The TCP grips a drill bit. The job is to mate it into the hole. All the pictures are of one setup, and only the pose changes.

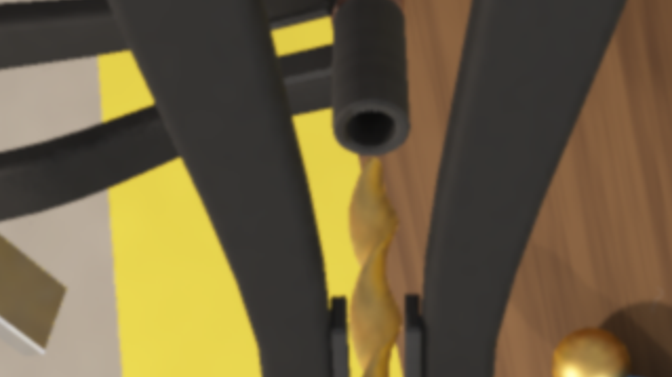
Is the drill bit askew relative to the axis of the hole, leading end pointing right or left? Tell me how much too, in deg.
0°

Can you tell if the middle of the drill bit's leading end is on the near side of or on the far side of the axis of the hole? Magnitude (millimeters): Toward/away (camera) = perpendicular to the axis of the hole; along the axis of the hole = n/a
0.0 mm

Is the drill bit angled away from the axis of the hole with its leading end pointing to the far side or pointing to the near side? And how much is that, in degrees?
0°
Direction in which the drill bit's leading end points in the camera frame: [0.02, -0.76, 0.65]

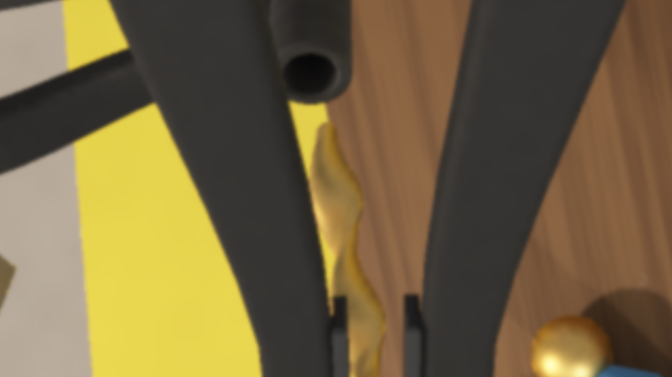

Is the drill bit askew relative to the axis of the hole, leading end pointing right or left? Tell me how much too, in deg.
Left, 9°

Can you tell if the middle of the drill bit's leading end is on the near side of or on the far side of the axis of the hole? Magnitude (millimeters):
Far side, 3.8 mm

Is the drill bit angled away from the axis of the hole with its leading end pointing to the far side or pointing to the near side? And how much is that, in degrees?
Near side, 17°
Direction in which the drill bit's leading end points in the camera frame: [-0.14, -0.91, 0.40]

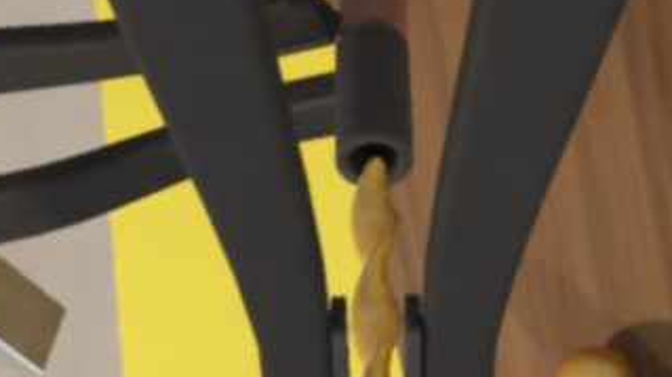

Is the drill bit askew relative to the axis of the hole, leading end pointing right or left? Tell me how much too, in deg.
0°

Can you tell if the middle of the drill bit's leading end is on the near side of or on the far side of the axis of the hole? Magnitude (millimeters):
0.0 mm

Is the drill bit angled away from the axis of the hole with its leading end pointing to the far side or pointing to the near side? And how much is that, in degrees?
0°
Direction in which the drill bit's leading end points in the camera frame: [0.03, -0.76, 0.65]

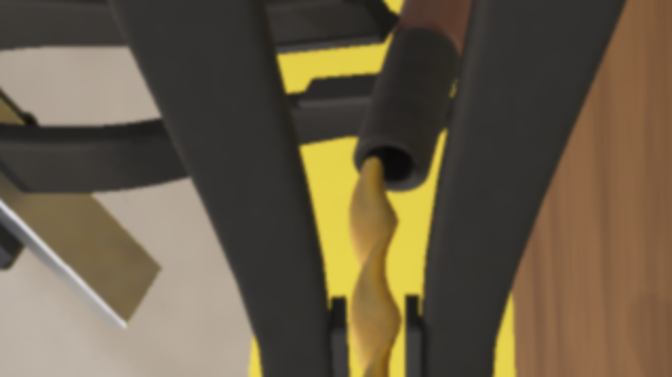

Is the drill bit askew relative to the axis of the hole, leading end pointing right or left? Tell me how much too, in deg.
Left, 13°

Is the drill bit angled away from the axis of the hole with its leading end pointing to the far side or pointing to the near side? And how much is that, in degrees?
Far side, 3°
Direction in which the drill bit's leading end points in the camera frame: [0.02, -0.76, 0.65]

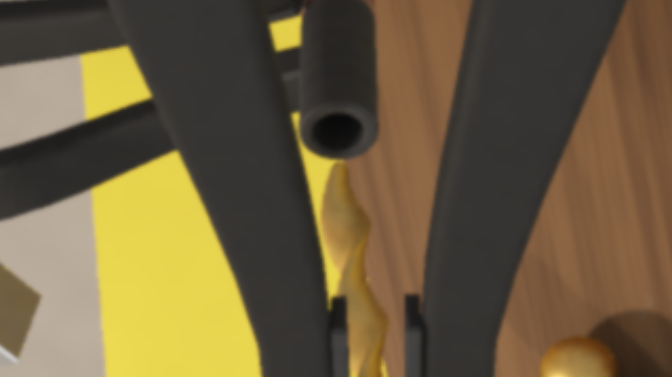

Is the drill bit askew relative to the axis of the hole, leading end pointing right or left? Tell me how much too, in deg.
Left, 6°

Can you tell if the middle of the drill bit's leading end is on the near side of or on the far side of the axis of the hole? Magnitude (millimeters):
Far side, 3.9 mm

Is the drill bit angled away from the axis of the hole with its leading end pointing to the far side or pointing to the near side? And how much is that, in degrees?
0°
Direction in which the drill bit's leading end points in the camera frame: [-0.09, -0.75, 0.65]

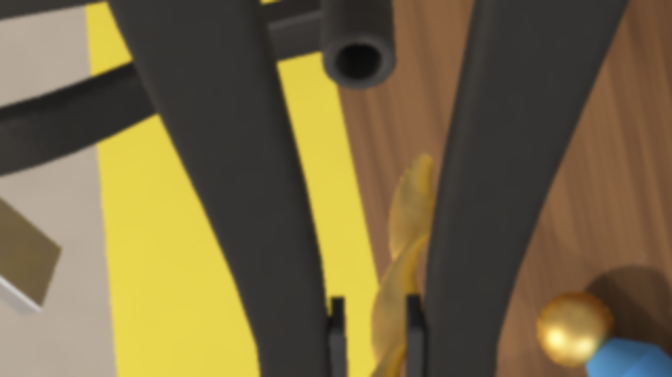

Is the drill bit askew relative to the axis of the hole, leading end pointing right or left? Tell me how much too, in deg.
Right, 10°

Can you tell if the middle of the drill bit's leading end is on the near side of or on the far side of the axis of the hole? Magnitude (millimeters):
Near side, 0.5 mm

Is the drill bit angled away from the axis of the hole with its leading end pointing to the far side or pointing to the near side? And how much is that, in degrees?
Near side, 2°
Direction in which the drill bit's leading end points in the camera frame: [0.18, -0.78, 0.60]

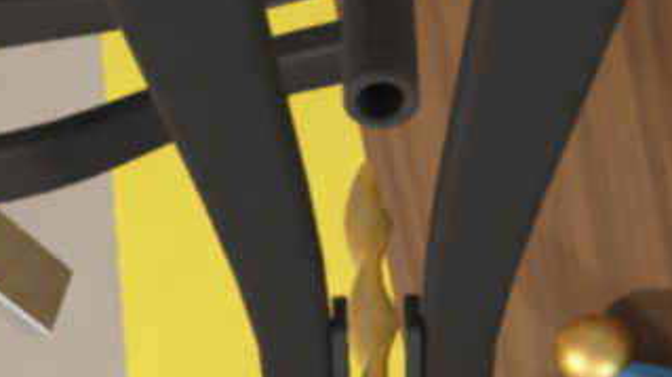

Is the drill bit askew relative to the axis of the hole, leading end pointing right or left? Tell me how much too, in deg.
Left, 1°

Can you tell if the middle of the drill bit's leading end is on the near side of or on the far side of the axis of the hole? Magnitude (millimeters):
Far side, 2.5 mm

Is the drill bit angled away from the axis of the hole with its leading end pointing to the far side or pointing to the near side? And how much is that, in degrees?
Far side, 2°
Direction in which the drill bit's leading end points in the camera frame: [0.01, -0.74, 0.67]

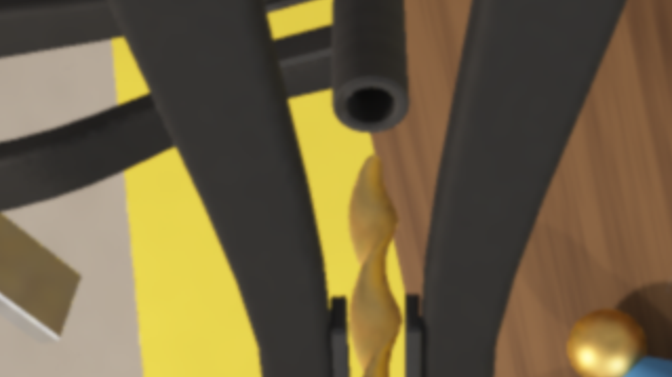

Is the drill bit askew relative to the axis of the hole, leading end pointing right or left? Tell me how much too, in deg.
0°

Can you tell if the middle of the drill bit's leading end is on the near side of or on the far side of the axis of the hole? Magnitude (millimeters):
0.0 mm

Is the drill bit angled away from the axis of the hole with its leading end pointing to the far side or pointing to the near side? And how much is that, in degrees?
Near side, 1°
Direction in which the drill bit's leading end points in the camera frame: [0.02, -0.77, 0.63]
